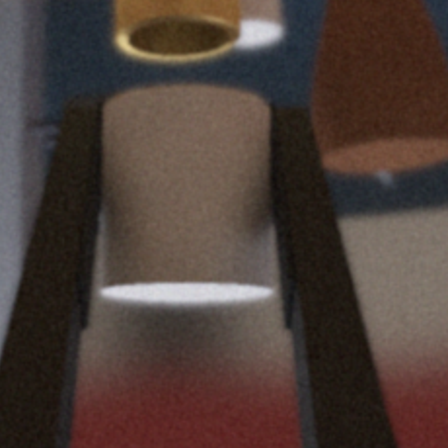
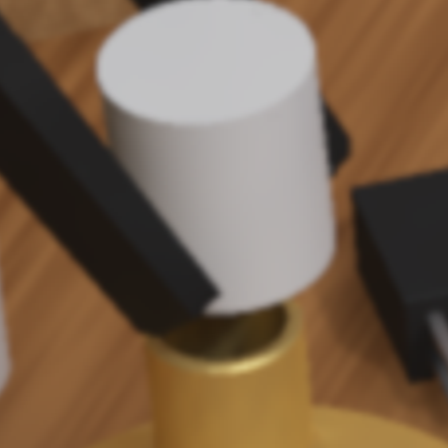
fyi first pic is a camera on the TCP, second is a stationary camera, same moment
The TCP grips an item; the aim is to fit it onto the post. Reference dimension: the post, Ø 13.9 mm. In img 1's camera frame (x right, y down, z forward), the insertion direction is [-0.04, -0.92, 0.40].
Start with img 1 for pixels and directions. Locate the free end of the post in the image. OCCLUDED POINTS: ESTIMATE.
(178, 40)

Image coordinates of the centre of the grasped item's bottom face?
(186, 109)

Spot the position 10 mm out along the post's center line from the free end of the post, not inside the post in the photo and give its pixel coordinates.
(182, 127)

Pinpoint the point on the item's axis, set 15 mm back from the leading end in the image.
(186, 245)

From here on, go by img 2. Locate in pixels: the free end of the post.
(222, 321)

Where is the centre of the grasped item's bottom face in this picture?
(229, 249)

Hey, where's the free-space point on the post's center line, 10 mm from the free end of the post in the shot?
(212, 227)

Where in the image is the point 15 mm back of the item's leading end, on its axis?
(211, 108)

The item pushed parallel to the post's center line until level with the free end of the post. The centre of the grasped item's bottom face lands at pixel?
(237, 321)

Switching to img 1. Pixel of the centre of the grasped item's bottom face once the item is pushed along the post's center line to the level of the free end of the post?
(183, 43)

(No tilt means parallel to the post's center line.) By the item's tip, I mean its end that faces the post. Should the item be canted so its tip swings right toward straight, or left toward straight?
Left

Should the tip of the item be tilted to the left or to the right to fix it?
The tip should be tilted to the left.

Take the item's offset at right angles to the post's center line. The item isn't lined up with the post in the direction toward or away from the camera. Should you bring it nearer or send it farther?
Nearer
